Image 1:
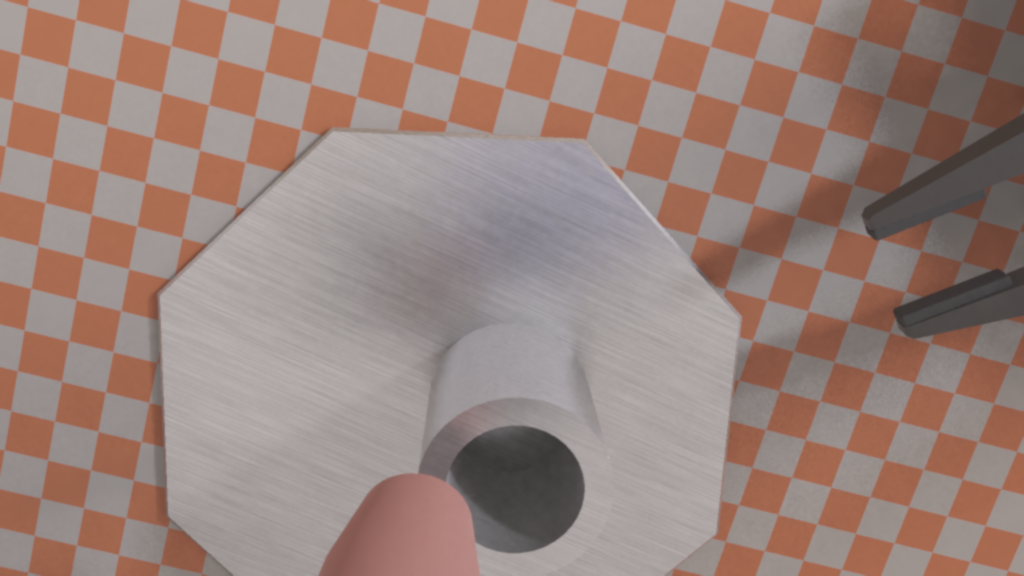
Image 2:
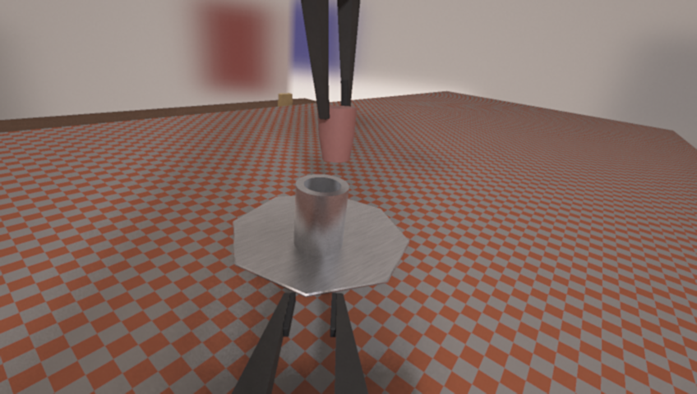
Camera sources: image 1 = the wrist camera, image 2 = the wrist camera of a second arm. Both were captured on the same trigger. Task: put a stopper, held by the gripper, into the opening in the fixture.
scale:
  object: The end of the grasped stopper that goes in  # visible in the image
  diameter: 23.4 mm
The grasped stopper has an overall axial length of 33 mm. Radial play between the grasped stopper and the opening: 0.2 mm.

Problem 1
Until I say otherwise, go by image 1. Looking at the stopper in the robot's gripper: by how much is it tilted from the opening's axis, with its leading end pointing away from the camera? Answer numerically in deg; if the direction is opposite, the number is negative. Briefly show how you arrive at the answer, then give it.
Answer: If it were straight, the stopper would be seen about 28° from end-on
It's seen about 34° from end-on
Its rear end leans 34 - 28 = 6° farther from the camera, so its leading end points closer to the camera
=> -6

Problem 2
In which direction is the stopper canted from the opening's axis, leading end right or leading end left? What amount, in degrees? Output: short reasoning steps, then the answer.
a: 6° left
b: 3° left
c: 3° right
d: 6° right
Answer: Leading end at (415, 523)
10 mm back along its center line: (407, 560)
If it were straight, that would be at (411, 554)
The difference has a component of 4.0 px left
At about 6.72 px/mm, that's 4.0 / 6.72 = 0.6 mm
Its rear end leans asin(0.6 / 10) = 3° that way, so its leading end points right
=> c
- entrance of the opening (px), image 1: (515, 490)
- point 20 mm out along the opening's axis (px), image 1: (519, 548)
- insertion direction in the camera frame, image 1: [-0.03, -0.25, 0.97]
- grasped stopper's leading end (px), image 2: (336, 159)
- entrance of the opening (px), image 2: (322, 184)
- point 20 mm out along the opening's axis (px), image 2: (324, 154)
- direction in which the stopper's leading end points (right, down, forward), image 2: [-0.04, 0.95, 0.32]
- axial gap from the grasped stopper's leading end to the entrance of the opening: 12.7 mm
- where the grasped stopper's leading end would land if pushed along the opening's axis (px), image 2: (334, 176)
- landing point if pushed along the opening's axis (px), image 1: (420, 487)
